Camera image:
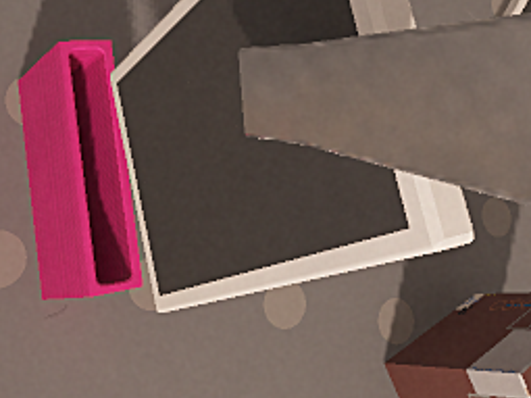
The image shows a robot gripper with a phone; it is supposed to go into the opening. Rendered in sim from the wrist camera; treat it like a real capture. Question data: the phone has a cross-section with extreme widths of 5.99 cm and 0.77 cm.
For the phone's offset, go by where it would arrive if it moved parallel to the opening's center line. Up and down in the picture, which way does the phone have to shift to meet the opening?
Up
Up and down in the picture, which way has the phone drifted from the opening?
Down
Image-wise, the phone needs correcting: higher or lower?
Higher
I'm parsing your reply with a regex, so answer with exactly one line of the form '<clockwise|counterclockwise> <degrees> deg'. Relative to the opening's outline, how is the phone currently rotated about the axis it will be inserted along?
counterclockwise 2.3 deg
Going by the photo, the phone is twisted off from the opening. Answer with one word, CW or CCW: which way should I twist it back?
CW
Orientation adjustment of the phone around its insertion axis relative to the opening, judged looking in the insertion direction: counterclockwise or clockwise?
clockwise
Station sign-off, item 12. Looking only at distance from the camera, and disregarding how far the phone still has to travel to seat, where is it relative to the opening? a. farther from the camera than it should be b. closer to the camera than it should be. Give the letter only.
a
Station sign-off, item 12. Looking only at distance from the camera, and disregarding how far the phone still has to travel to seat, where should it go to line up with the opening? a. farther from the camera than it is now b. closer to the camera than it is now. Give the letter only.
b
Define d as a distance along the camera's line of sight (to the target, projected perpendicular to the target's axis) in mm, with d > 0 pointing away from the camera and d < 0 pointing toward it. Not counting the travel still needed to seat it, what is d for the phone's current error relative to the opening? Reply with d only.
2.1
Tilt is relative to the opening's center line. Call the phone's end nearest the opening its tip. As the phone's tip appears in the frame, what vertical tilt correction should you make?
Tip tilted up
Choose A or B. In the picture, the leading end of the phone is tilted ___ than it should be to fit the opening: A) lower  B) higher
A
